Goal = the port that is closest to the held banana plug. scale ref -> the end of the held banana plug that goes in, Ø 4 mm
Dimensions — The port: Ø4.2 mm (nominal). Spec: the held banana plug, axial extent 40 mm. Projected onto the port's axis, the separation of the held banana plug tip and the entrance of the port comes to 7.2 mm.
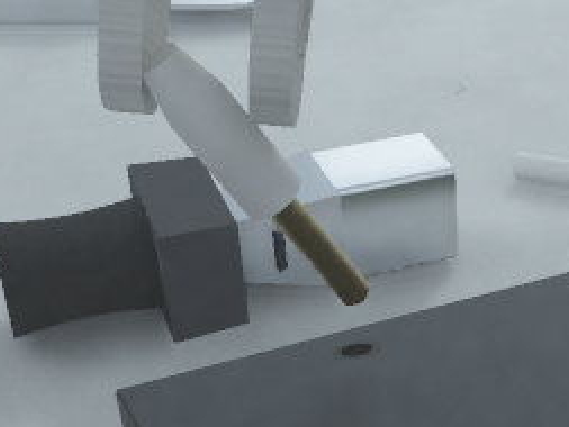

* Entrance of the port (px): (356, 350)
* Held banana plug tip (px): (359, 297)
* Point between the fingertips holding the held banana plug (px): (200, 117)
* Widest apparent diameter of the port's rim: 33 px
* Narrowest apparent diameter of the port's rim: 12 px
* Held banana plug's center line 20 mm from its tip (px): (264, 185)
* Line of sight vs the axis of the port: 69°
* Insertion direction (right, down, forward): [0.13, 0.93, 0.35]
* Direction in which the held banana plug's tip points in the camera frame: [0.54, 0.65, 0.54]
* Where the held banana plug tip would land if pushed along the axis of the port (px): (366, 350)
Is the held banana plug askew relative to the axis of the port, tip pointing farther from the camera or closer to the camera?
Farther
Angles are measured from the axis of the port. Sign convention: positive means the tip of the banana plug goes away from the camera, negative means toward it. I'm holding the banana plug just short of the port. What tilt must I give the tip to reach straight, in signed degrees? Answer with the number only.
-16
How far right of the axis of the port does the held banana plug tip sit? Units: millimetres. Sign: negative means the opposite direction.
1
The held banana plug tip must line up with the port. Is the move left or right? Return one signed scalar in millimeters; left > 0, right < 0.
1
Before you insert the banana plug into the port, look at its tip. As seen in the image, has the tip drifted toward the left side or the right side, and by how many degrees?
The right side, 27 degrees
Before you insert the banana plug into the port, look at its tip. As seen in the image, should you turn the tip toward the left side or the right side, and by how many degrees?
The left side, 27 degrees
